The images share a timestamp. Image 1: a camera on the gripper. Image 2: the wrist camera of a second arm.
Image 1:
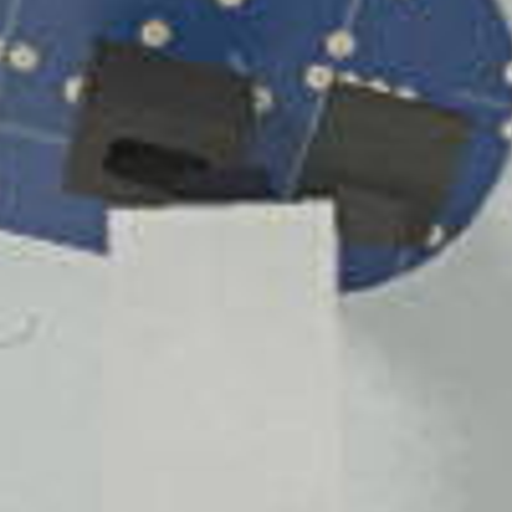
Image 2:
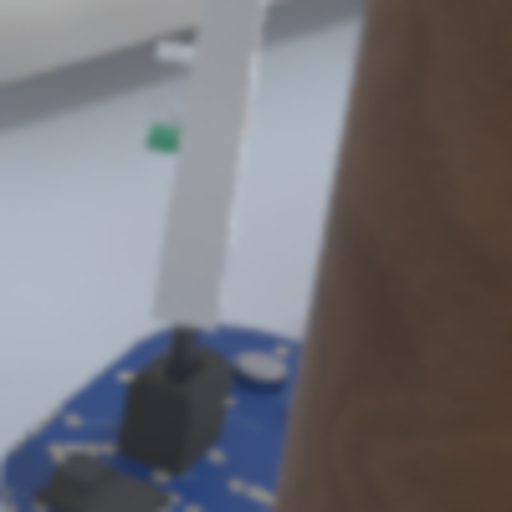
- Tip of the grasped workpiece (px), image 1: [224, 185]
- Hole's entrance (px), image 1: [157, 167]
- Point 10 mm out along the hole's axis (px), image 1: [152, 257]
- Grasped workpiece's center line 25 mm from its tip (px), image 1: [223, 460]
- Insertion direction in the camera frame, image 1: [0.00, -0.62, 0.79]
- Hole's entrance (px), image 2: [182, 368]
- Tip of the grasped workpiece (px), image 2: [179, 368]
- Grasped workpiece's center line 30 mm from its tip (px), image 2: [224, 62]
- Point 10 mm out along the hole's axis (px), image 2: [201, 271]
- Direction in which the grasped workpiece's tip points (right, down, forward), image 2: [-0.10, 0.95, 0.28]
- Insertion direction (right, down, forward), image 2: [-0.13, 0.95, 0.29]
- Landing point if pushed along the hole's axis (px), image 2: [175, 386]
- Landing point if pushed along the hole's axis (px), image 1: [224, 169]

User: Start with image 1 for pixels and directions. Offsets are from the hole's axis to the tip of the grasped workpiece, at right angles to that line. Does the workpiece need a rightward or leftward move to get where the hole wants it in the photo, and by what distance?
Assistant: Leftward, 3.8 mm

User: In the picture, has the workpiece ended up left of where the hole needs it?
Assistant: No

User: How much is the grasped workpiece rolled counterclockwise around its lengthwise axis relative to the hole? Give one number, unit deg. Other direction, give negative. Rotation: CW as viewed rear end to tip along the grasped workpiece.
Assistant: 18

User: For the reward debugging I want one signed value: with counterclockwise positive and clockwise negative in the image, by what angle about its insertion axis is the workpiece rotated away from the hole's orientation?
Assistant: 18°

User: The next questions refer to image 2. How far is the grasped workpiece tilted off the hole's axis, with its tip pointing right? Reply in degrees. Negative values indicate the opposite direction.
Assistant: 2

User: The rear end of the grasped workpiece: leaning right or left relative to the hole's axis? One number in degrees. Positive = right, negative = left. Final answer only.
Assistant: -2
